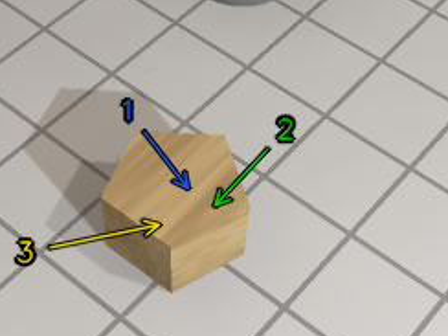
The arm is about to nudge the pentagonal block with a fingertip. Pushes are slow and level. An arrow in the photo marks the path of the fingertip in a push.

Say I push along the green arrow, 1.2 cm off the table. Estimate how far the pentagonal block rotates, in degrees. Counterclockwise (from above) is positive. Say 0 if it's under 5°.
-20
